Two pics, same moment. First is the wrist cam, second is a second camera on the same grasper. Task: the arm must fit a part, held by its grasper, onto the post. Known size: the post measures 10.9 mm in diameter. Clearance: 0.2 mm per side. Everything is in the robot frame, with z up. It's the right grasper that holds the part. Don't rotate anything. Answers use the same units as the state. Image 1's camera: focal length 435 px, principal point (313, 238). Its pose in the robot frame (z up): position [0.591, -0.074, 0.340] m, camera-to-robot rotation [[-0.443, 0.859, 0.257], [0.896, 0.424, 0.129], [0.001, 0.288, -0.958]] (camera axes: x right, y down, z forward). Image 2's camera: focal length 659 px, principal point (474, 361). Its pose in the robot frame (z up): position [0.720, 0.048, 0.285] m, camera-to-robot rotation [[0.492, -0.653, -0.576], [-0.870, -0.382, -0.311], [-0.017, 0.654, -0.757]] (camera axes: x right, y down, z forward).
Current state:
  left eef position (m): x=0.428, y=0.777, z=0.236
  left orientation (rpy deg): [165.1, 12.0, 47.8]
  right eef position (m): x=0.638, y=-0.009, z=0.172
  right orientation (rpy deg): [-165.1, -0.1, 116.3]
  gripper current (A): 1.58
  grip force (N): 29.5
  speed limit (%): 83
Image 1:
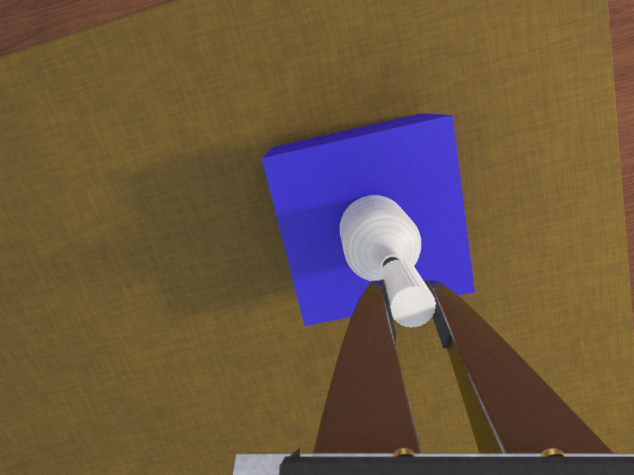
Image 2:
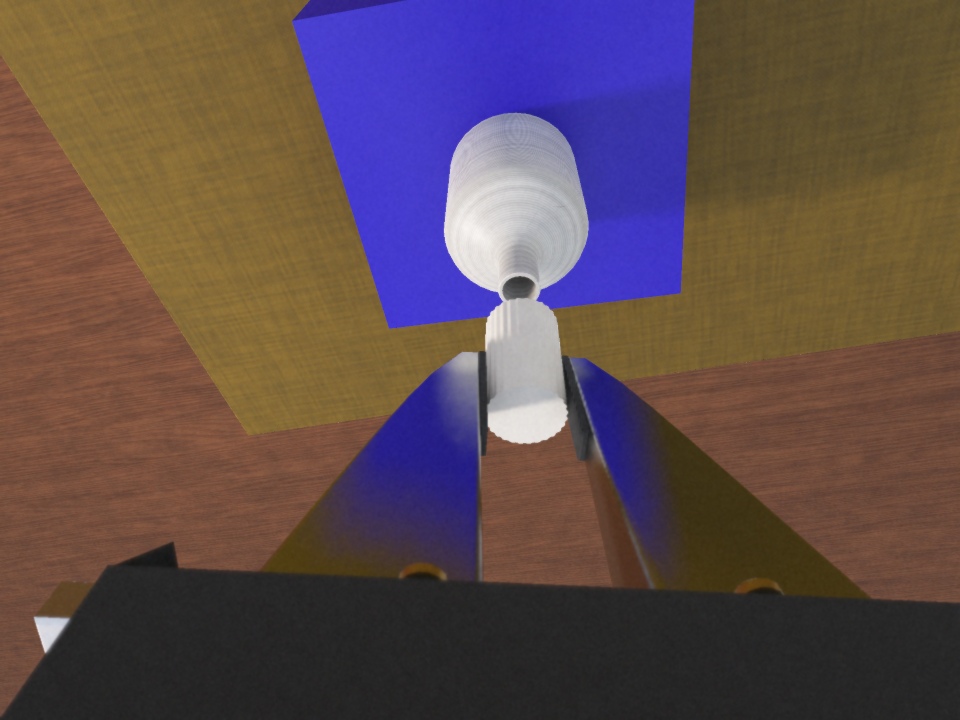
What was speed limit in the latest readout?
83%

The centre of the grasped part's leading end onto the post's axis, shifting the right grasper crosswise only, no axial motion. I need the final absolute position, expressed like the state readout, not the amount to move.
x=0.638, y=-0.009, z=0.172
